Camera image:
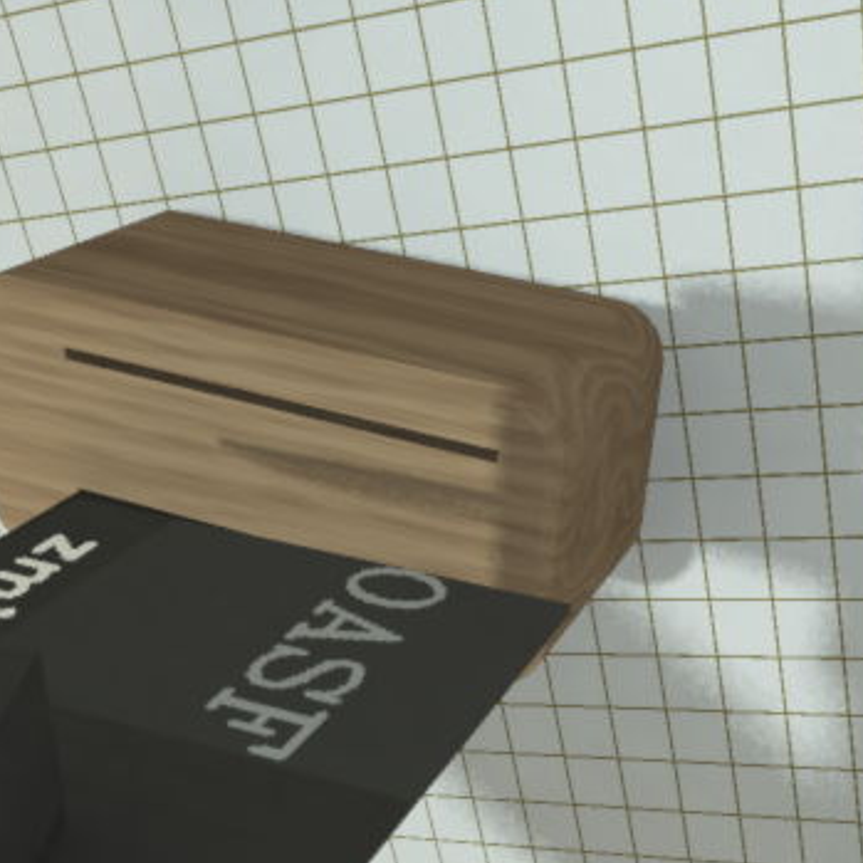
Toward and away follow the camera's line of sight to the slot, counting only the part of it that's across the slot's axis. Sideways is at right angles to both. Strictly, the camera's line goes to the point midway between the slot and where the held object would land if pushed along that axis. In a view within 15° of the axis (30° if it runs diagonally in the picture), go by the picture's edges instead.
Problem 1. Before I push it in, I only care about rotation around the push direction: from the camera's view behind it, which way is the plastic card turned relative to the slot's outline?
Counterclockwise
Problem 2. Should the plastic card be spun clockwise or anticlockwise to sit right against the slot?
clockwise
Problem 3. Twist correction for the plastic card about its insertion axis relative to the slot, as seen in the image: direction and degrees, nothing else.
clockwise 3°
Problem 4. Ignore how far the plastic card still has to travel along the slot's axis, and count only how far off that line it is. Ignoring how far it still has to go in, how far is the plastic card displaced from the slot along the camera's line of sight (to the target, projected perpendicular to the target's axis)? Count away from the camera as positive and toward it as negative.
-9.2 mm
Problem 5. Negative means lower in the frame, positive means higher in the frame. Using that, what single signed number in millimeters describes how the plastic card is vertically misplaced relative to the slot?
-14.6 mm
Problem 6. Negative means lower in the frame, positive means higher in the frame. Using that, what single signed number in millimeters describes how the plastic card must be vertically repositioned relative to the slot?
+14.6 mm
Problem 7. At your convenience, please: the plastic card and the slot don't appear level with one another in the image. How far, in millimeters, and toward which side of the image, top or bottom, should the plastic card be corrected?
Toward the top, 14.6 mm
